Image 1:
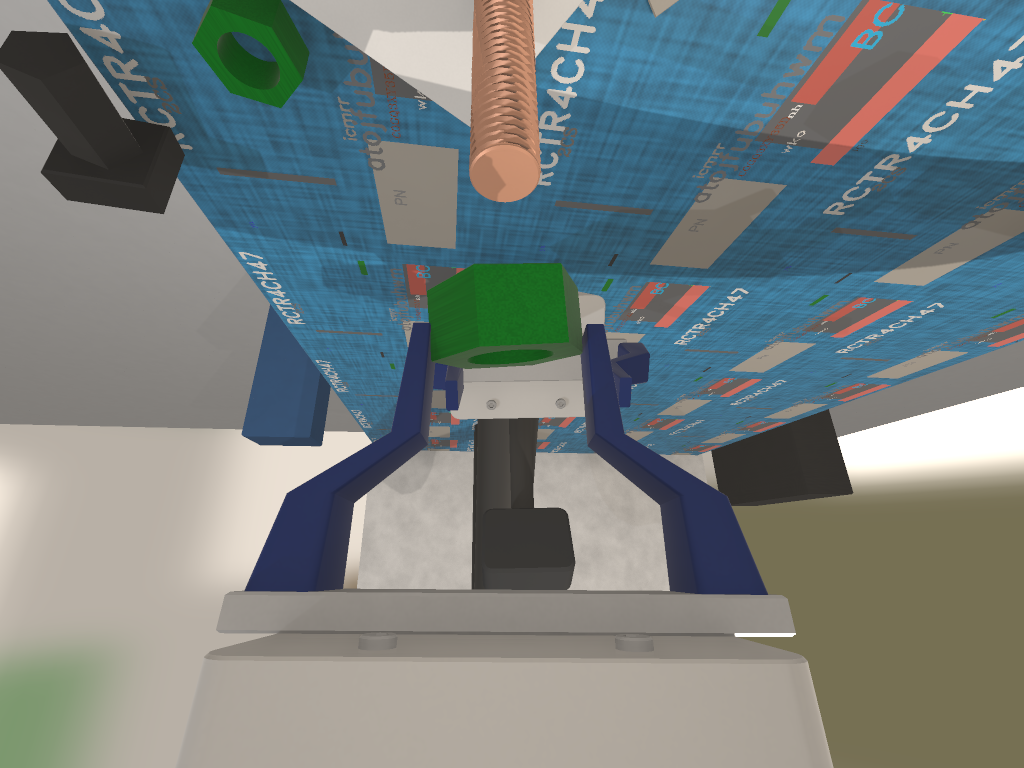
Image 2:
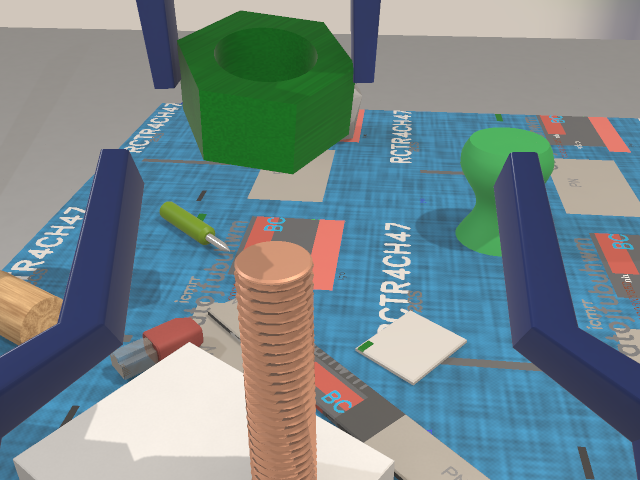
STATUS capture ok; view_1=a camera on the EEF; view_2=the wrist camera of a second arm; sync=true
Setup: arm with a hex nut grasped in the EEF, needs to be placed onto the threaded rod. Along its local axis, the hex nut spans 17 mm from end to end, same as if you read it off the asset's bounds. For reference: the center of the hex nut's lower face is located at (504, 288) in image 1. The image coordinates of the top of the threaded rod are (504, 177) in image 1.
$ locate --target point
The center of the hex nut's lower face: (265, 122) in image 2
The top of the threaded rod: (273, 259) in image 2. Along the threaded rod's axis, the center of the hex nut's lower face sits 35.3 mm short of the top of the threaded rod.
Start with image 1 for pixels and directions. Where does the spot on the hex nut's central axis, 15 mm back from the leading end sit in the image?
(509, 349)
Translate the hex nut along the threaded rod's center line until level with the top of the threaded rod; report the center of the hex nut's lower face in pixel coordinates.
(503, 176)
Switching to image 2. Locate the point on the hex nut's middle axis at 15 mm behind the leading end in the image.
(266, 62)
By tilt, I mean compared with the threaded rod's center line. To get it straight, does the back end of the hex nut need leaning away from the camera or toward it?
Away from the camera
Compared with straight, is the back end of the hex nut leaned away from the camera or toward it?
Toward the camera
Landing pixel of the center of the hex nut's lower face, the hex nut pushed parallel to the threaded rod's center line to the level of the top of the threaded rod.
(272, 259)
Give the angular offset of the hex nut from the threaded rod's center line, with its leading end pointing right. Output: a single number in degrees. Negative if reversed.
-3
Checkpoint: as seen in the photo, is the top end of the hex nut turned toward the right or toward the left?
right
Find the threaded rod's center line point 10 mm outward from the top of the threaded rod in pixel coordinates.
(271, 224)
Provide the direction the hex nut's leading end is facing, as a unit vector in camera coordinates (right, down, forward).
[-0.07, 0.70, 0.71]
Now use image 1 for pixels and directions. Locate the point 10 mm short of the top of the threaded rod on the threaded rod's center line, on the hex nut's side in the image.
(505, 206)
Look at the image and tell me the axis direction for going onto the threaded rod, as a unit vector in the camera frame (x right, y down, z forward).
[-0.01, -0.93, 0.36]
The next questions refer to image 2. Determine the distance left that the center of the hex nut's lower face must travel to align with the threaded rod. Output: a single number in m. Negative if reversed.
-0.0003
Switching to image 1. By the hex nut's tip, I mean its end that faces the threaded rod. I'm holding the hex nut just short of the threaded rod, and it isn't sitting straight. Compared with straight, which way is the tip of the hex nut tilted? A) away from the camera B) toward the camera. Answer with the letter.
B
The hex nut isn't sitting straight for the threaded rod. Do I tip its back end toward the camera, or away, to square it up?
Toward
